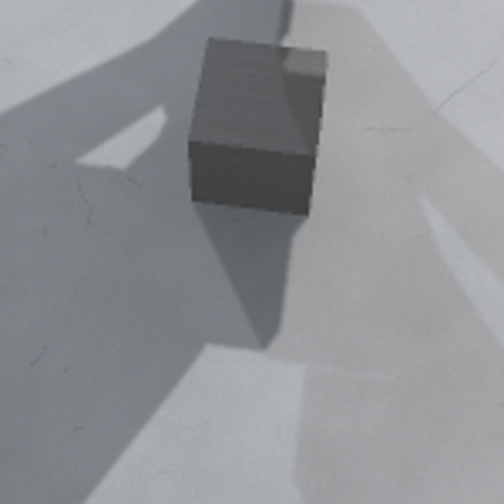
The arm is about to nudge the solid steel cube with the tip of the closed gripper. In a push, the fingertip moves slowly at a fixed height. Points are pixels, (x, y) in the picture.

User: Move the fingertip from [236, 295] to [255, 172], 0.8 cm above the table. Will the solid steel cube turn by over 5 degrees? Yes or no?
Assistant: No
